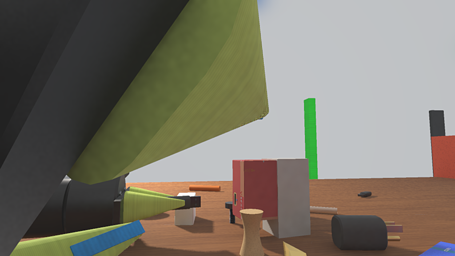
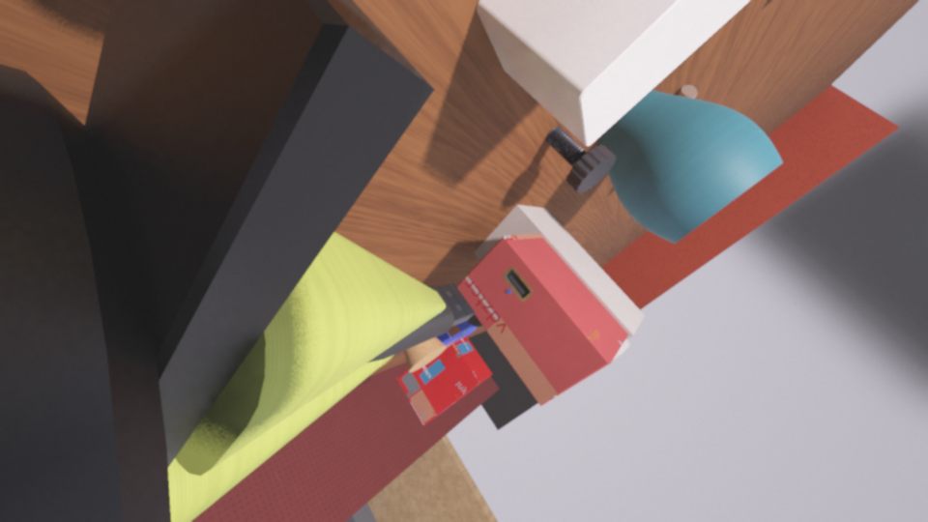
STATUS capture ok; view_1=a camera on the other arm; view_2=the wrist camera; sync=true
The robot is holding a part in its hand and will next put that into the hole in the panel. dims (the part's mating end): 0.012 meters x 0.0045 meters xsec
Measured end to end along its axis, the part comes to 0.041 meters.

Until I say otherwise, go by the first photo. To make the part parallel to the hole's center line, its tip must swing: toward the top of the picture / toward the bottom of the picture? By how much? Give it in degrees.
0°

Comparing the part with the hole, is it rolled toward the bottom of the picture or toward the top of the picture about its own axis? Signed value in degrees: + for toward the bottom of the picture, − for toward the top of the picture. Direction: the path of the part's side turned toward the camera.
0
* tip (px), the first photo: x=200, y=201
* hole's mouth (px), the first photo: x=235, y=199
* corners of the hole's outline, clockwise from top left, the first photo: x=234, y=193, x=235, y=193, x=235, y=205, x=234, y=204
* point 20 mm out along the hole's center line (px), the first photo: x=218, y=200
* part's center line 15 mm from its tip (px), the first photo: x=186, y=202
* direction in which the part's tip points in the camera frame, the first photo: [0.95, 0.03, 0.32]
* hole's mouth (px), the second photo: x=517, y=283
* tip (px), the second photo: x=460, y=301
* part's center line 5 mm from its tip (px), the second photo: x=451, y=304
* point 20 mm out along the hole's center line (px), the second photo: x=493, y=291
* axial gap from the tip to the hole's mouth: 40.7 mm
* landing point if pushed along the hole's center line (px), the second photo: x=517, y=283
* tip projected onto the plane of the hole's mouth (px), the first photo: x=235, y=199

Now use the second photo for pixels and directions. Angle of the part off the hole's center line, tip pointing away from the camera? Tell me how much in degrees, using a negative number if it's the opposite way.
0

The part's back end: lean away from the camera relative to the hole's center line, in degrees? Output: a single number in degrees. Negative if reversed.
0
